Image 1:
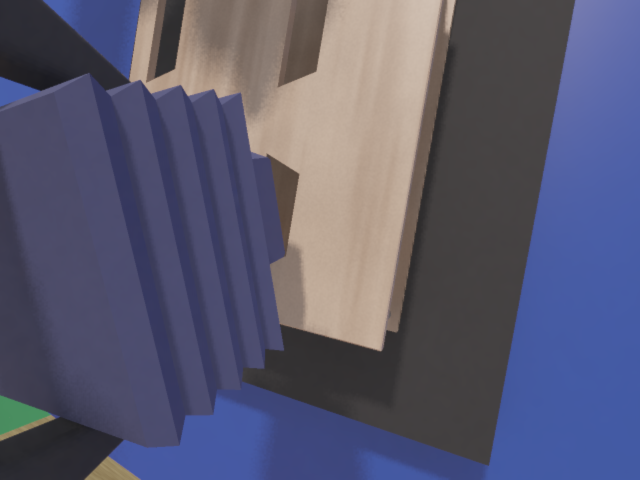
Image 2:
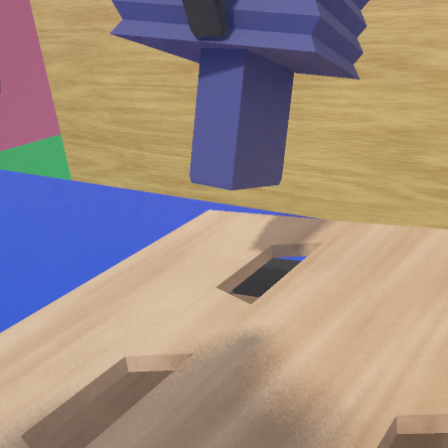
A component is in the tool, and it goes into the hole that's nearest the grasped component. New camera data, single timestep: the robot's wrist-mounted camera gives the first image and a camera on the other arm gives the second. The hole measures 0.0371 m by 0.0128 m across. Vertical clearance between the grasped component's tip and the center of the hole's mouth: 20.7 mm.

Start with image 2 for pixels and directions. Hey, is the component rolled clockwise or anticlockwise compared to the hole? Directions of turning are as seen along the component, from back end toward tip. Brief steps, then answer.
Across its tip, its midline runs from (212, 181) to (257, 187)
Matched to the hole, that would run from (214, 180) to (255, 187)
So it's rolled about 12° anticlockwise
Answer: anticlockwise
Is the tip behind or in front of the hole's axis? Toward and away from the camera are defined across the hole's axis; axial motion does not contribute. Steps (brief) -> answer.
Image 2: tip at (234, 184), hole at (267, 267)
Image 1: tip at (260, 208), hole at (274, 212)
Let g be the gap along the axis, d the offset away from image 2's camera, and s the offset to the right in image 2
s ≈ -5.2 mm
In image 2 it looks 20.4 mm out along the axis: 0.92 g + 0.39 d + 0.01 s = 20.4
In image 1 it looks -0.1 mm across the axis (down is positive): 0.81 d + 0.58 s = -0.1
Solving: g = 20.7 mm, d = 3.6 mm
Answer: behind
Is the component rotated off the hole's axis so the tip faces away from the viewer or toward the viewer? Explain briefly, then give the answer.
If it were straight, the component would be seen about 74° from end-on
It's seen about 86° from end-on
Its back end leans 86 - 74 = 12° away from the viewer, so its tip points toward the viewer
Answer: toward
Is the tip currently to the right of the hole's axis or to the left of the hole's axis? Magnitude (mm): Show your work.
Tip at (234, 184), hole at (267, 267)
Gap along the axis ≈ 20.7 mm
Pushed straight in, it lands at (245, 264)
Its miss has a component of 21.2 px to the left
Scale that way ≈ 4.08 px/mm
Offset = 21.2 / 4.08 = 5.2 mm
Answer: 5.2 mm left
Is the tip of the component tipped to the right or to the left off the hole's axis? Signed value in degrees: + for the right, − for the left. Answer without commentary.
-14
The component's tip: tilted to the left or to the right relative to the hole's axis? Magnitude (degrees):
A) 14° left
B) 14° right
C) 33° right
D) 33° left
A
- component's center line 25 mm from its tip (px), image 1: (190, 229)
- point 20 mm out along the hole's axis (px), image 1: (241, 205)
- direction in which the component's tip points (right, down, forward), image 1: [0.46, -0.25, 0.85]
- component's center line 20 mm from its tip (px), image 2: (243, 97)
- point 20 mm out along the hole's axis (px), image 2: (257, 188)
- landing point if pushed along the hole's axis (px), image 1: (292, 215)
